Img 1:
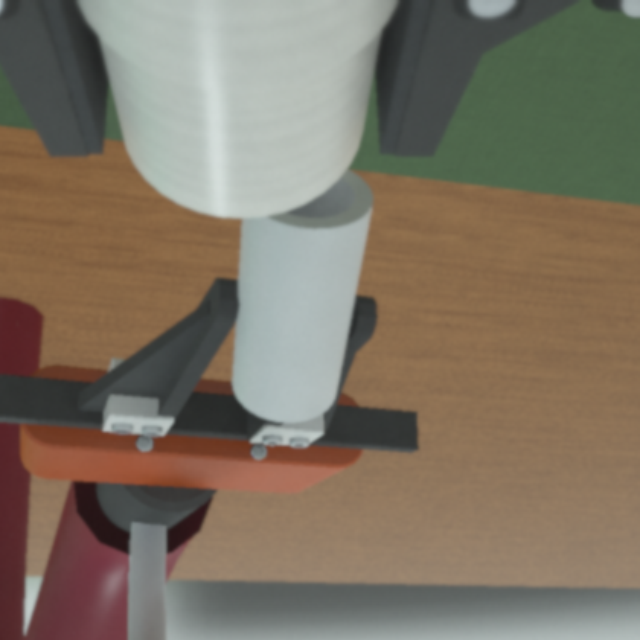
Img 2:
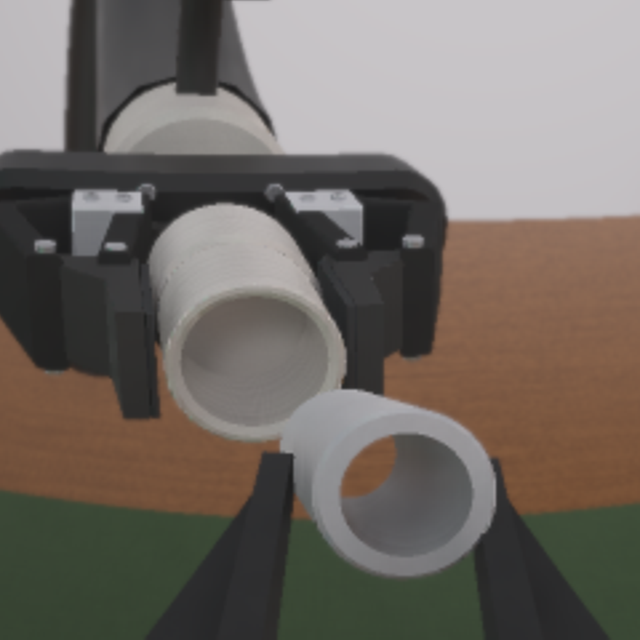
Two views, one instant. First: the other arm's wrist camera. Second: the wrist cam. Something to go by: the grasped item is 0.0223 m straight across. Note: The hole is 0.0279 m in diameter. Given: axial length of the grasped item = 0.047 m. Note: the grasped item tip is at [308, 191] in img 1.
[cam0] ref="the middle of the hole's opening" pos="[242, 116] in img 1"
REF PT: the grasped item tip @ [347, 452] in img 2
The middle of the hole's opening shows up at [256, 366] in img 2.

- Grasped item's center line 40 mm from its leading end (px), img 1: [287, 361]
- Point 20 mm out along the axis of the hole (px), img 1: [245, 199]
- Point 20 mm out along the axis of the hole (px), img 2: [274, 415]
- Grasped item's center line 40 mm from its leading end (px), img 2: [395, 487]
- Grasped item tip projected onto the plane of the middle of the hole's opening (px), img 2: [315, 387]
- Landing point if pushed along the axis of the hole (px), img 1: [319, 85]
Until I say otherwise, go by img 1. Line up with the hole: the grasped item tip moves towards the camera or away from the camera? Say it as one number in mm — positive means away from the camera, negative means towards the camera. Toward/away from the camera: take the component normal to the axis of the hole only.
-5.7
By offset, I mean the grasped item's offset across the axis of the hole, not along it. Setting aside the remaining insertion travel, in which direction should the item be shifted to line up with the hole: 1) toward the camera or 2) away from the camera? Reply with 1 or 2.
1
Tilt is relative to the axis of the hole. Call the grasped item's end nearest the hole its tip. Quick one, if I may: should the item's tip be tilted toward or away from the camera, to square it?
Toward
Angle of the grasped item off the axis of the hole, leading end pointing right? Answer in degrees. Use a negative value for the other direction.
3
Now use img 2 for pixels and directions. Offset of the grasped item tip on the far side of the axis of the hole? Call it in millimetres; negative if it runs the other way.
8.5
